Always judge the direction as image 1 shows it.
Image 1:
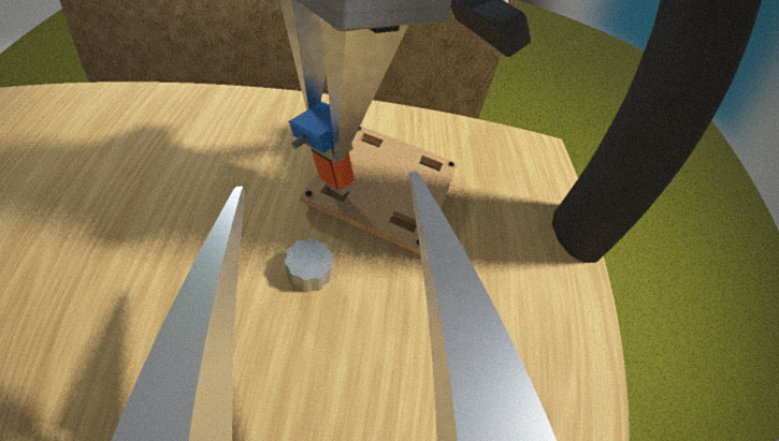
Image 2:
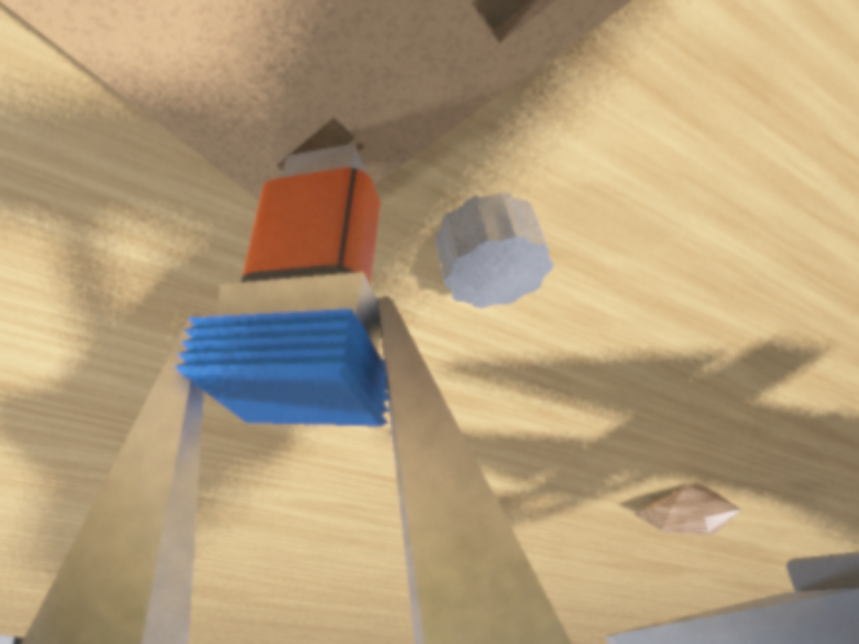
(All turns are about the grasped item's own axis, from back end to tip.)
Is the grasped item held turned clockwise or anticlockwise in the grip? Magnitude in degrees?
anticlockwise, 15°
